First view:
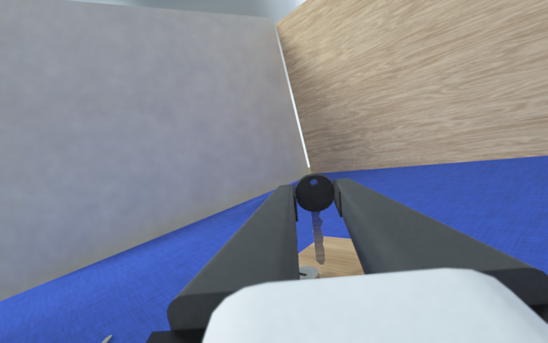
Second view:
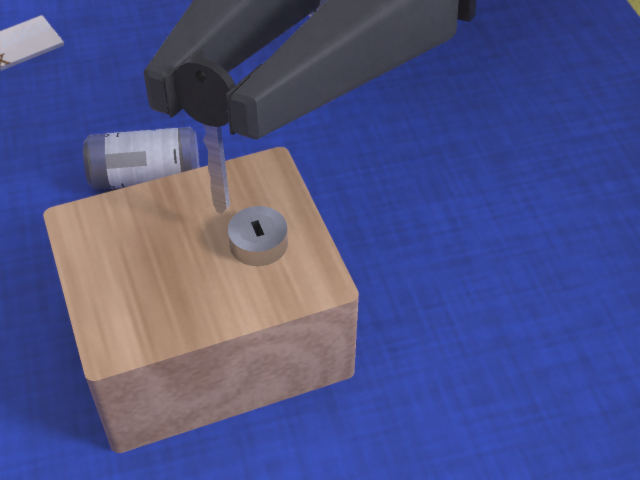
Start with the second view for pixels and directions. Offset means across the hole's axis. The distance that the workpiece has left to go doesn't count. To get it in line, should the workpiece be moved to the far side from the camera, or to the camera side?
To the camera side, 5.9 mm.

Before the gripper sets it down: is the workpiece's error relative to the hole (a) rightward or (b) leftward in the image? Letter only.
b

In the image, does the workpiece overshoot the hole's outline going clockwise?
No.

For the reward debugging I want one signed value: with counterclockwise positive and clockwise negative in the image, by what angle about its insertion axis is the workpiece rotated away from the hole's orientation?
41°

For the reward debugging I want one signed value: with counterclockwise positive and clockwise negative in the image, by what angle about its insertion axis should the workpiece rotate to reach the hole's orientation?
-41°

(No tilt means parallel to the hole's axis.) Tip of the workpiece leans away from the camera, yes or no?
No

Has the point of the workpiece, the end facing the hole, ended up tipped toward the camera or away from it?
Toward the camera

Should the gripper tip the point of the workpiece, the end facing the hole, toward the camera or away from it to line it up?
Away from it
